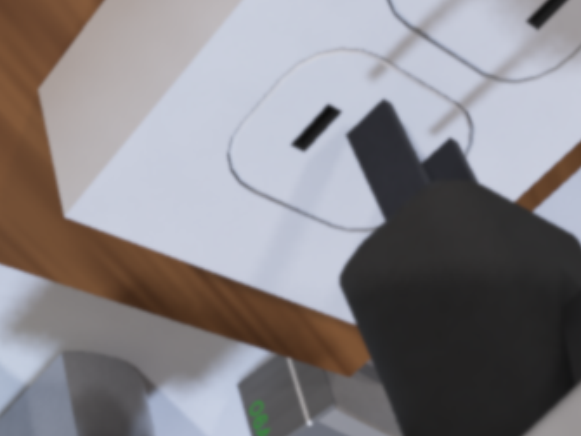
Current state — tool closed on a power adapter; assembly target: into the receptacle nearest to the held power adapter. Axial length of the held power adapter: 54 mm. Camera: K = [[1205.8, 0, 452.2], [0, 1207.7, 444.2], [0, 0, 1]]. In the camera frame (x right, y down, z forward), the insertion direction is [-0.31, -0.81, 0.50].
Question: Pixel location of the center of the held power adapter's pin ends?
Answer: (402, 136)
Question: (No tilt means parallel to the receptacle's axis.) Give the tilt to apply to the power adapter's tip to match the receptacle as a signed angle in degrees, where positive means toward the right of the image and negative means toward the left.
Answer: +3°
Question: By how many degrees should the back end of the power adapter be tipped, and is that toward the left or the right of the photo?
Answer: 3°, toward the left.
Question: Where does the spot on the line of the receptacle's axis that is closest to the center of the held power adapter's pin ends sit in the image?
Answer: (362, 168)
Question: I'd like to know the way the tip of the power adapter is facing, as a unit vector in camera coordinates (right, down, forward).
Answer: [-0.37, -0.83, 0.42]
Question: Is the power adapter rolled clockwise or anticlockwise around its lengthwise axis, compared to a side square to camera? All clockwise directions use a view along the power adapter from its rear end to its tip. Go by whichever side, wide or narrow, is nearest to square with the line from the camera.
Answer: Anticlockwise
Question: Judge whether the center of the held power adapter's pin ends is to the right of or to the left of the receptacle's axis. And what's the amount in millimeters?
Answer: Right, 5.8 mm
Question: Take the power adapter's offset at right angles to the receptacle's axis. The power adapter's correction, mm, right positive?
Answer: -5.8 mm
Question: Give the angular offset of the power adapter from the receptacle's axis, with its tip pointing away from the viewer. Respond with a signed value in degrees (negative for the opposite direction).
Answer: -5
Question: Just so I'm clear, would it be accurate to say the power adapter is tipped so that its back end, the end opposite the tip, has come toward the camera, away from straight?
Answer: No
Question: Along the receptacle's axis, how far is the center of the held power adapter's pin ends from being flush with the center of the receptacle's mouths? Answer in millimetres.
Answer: 3.5 mm
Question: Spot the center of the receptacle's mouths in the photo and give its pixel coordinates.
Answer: (355, 148)
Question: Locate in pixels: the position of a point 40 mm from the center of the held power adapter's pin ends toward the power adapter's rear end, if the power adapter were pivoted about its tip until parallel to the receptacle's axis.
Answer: (514, 404)
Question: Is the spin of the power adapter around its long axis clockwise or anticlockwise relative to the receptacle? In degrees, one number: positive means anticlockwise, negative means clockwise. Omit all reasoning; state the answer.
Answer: -3
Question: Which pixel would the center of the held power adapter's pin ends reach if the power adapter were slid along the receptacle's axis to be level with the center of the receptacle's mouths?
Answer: (393, 116)
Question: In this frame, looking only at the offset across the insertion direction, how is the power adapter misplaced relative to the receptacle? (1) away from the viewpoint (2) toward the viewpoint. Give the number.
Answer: 2
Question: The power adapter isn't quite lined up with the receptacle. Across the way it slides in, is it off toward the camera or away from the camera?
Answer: toward
